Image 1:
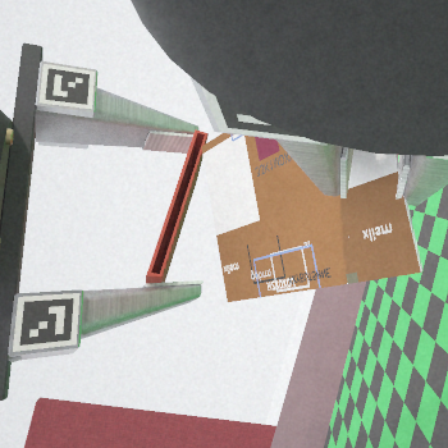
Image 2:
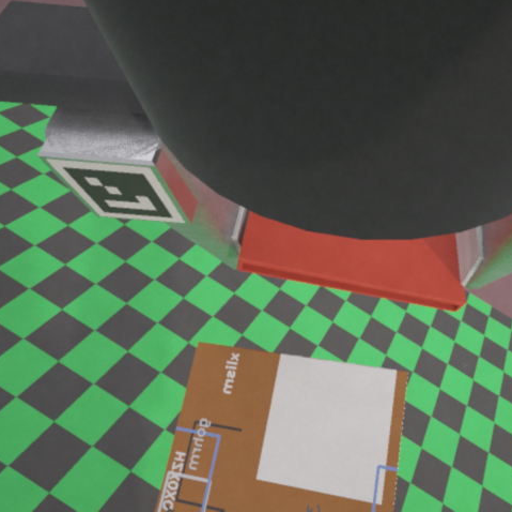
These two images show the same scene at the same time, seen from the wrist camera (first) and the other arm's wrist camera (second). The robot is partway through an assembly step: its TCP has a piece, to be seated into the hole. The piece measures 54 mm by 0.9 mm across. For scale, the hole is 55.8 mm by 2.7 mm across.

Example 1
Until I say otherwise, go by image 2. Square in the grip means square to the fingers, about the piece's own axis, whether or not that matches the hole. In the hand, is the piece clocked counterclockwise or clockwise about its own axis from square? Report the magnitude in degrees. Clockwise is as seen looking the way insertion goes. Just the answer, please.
26 degrees counterclockwise

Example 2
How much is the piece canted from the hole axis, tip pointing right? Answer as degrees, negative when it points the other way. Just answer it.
+5

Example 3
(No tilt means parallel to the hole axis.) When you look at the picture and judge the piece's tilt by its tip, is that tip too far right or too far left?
The tip is too far right.

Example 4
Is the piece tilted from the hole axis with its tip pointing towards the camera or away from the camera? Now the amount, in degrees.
20 degrees towards

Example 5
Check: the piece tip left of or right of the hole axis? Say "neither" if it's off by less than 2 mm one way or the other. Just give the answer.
left

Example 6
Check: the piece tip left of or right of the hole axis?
left

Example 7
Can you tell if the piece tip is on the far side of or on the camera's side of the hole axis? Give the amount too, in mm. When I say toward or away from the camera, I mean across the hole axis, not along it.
11 mm to the far side

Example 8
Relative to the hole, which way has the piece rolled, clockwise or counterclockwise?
counterclockwise

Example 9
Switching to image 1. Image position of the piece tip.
(215, 222)

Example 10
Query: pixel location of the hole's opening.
(180, 198)

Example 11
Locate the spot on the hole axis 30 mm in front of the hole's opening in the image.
(185, 166)

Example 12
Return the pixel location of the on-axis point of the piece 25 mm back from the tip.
(253, 207)

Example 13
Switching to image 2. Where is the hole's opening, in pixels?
(357, 288)

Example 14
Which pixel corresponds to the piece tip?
(298, 355)

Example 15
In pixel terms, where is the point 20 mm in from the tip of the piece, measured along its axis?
(282, 443)

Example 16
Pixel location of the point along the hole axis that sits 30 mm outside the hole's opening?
(354, 415)

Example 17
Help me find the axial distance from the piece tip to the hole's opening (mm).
14

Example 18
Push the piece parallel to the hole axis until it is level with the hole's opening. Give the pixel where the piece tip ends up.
(304, 306)

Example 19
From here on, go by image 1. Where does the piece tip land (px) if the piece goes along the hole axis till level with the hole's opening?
(210, 233)
